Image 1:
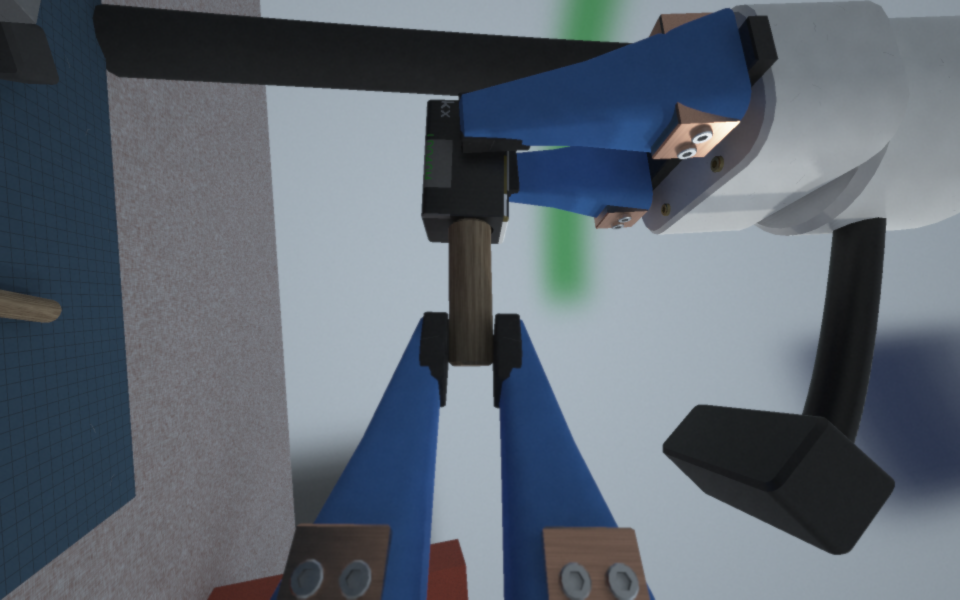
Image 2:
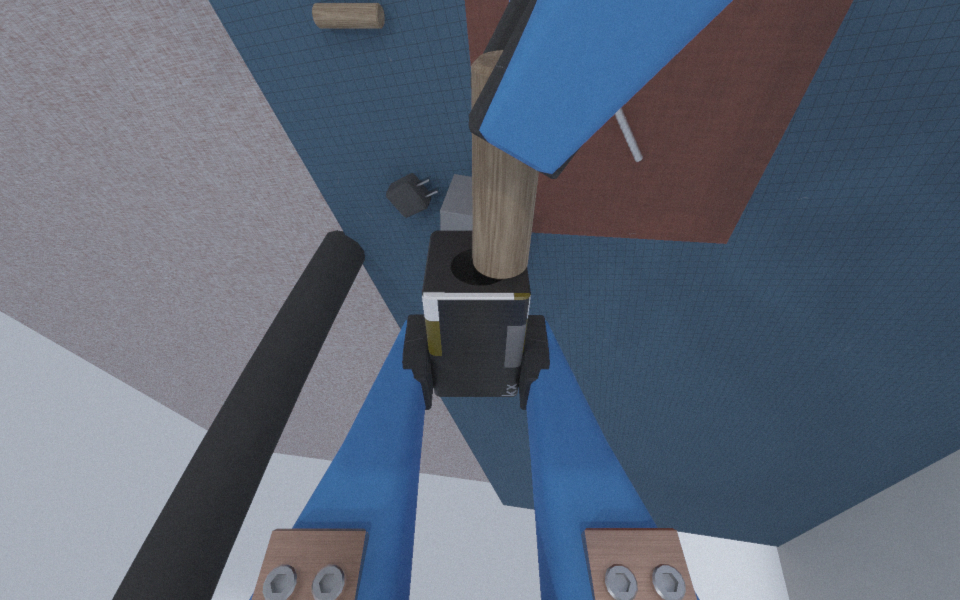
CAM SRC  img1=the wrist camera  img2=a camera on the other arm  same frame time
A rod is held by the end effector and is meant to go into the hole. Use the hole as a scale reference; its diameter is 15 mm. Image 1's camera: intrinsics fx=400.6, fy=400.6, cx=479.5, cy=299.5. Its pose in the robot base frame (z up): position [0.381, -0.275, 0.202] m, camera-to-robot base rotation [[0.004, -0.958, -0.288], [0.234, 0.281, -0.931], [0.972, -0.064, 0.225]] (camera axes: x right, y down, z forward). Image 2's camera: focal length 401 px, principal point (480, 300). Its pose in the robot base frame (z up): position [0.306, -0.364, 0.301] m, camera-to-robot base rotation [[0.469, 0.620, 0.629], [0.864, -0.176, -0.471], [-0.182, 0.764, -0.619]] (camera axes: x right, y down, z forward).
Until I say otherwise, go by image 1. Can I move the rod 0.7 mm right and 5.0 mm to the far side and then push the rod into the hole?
Not yet. Tilt the rod's back end 2.0 deg left, pivoting on its tip. Then make that move, and push it straight in.
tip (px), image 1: (469, 225)
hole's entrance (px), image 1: (471, 230)
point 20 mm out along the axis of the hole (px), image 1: (470, 286)
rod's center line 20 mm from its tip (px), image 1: (470, 284)
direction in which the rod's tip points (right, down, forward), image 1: [-0.02, -0.98, 0.20]
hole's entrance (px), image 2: (480, 265)
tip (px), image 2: (500, 263)
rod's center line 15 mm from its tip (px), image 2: (502, 212)
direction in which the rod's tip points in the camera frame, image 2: [-0.01, 0.70, 0.72]
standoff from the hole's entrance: 0.4 mm
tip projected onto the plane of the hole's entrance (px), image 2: (500, 264)
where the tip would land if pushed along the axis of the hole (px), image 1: (469, 224)
